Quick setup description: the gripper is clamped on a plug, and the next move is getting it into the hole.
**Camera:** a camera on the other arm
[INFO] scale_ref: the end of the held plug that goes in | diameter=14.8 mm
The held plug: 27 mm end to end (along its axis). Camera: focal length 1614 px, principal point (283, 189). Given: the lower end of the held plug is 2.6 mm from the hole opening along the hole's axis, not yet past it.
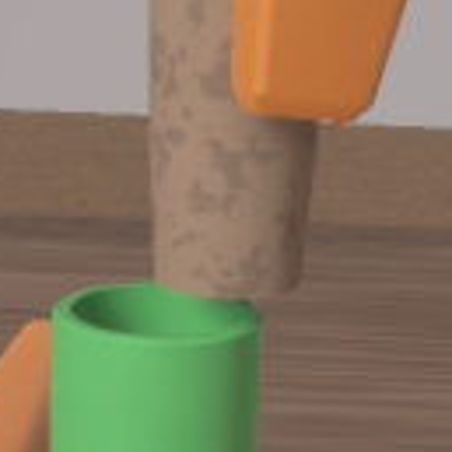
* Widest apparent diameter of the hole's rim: 176 px
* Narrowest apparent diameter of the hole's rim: 50 px
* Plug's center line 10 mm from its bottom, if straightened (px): (231, 167)
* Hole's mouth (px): (158, 309)

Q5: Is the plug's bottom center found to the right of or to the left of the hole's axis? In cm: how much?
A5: 0.59 cm right

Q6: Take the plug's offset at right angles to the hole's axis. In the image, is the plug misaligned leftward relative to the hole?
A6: No
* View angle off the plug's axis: 74 deg
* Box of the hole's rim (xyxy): [69, 285, 245, 335]
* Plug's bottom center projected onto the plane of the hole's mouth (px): (225, 306)
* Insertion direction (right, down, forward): [-0.05, 0.98, 0.21]

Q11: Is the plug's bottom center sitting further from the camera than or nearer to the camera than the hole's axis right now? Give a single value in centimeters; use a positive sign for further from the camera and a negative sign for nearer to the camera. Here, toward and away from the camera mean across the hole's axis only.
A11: 0.16
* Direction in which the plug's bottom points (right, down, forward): [-0.05, 0.97, 0.22]
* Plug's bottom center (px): (226, 277)
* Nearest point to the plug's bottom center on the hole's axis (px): (159, 280)
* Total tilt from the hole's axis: 1 deg
